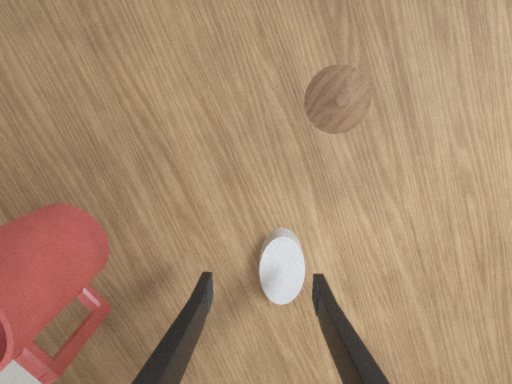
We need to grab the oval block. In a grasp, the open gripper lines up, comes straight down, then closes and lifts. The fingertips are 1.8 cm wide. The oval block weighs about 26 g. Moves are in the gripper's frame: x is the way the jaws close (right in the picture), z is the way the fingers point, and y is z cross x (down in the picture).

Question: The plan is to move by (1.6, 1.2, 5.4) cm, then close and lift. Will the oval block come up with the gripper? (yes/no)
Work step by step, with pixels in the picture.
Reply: Open fingertips: (244, 258) and (320, 259)
Their height above the table: 0.8 cm
Way in: clear.
The fingers overlap it by 0.9 cm from their tips.
Width at the pads: 3.5 cm
Once gripped, the pads press on it head-on.
Weight: about 26 g
Center of mass: (281, 266), 0.7 cm horizontally from the middle of where it's gripped
The pads can hold that.
Answer: yes

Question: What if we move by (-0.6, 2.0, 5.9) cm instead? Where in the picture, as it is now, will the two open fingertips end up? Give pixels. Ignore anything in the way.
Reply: (218, 263) and (292, 264)

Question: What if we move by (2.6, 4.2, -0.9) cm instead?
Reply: (253, 350) and (351, 352)

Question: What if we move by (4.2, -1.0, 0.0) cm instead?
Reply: (280, 272) and (383, 273)

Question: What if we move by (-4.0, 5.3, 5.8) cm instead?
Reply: (180, 296) and (251, 297)

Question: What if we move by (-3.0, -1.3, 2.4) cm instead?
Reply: (175, 246) and (264, 248)

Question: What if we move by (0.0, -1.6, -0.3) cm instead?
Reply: (211, 264) and (314, 266)

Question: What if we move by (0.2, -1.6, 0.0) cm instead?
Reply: (215, 262) and (317, 263)
